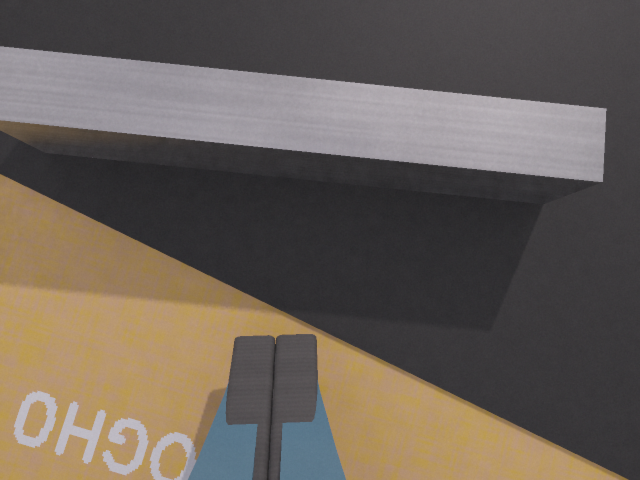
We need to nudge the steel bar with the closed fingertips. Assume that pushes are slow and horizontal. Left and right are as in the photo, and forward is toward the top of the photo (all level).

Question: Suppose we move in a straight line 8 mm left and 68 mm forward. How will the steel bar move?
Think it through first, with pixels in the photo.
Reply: The push goes from (276, 348) to (248, 82).
In the photo, it goes mostly up.
The center of mass is at (295, 133). Projected to the push's height, it's at (296, 140).
The push's line passes left of the center of mass.
Pushing up, left of the center of mass, turns it clockwise.
Answer: It slides, and turns clockwise by about 15° (seen from above).

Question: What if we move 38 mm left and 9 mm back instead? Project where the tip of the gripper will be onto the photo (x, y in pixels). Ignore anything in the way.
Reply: (120, 385)

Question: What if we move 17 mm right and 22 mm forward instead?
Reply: (344, 260)
